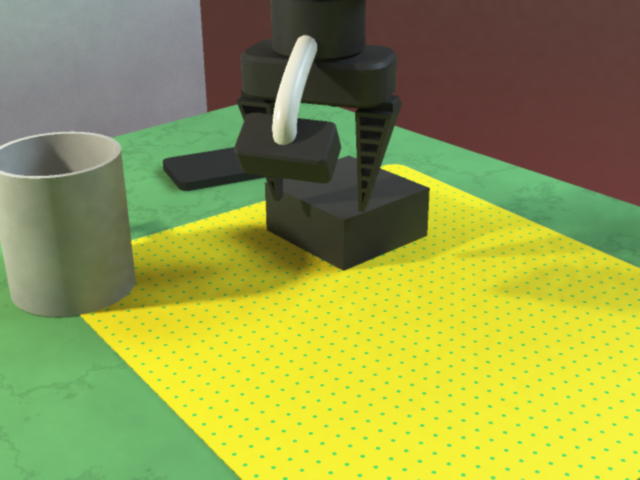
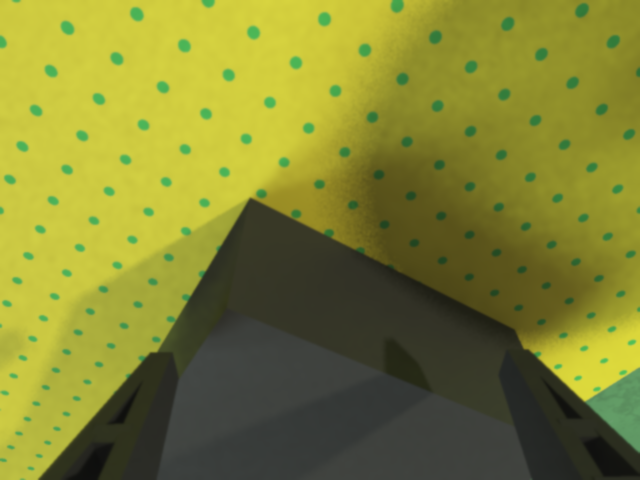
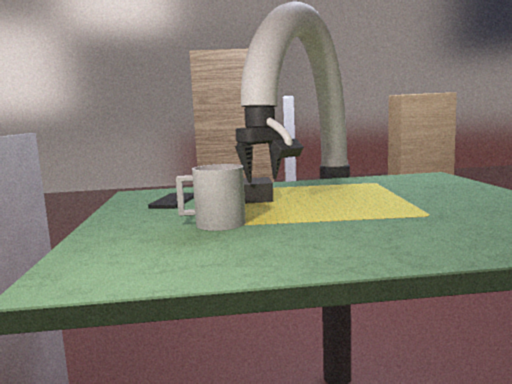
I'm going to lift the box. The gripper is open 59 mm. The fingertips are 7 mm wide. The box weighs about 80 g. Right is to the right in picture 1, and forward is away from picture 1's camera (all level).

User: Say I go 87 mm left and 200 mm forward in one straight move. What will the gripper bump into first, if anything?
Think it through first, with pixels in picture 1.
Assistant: Path of the gripper's tip: [319, 204] to [224, 115]
Height above the table: 46 mm to 46 mm
Nothing is in the way.
Answer: Nothing
